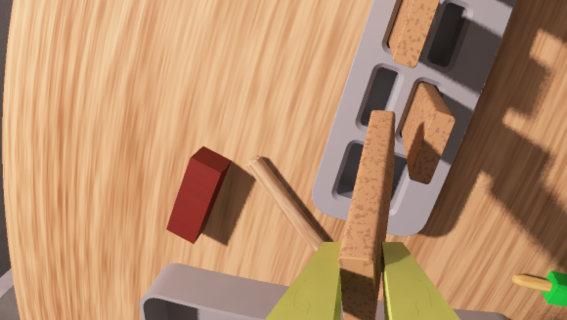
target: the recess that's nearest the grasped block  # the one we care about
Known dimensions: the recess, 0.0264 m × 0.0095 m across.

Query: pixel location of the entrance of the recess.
[379, 100]
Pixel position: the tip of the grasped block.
[383, 143]
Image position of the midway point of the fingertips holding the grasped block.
[362, 251]
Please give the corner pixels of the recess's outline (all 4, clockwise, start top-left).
[378, 66], [400, 73], [379, 132], [358, 125]
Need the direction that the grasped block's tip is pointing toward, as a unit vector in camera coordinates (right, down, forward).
[0.13, -0.56, 0.82]
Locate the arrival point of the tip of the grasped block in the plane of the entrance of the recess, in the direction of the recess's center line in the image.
[381, 110]
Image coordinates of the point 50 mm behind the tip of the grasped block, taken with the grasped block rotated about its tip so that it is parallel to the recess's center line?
[385, 217]
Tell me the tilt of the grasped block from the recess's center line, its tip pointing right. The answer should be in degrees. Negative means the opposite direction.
+6
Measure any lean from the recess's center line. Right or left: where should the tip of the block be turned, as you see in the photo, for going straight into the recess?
left
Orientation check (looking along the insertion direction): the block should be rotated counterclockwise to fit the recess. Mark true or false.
False
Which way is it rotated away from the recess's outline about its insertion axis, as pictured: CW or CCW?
CCW
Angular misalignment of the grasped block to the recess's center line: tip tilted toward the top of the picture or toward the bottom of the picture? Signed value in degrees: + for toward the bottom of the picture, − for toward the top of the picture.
-15
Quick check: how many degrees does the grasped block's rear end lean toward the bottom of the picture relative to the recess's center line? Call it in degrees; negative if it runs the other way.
+15
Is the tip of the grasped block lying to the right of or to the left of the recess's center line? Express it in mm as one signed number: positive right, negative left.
+1.1
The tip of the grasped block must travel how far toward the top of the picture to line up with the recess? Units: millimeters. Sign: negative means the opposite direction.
+4.5
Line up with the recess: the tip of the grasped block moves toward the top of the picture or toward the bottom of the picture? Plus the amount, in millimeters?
up, 4.5 mm
